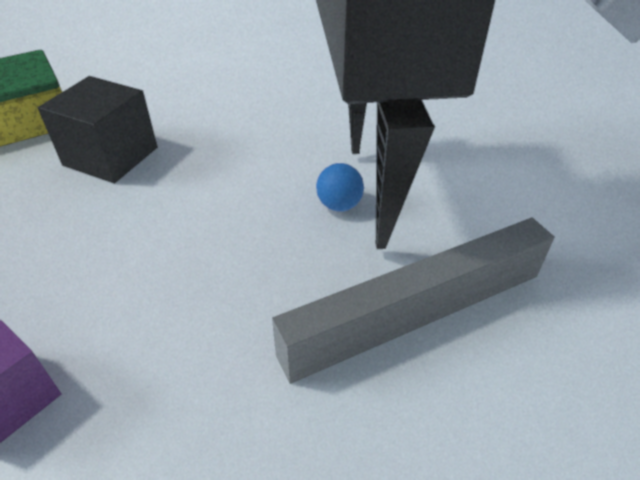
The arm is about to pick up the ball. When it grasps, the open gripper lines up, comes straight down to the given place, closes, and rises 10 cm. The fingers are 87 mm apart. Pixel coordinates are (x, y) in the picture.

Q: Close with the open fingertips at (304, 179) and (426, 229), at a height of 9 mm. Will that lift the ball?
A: Yes.
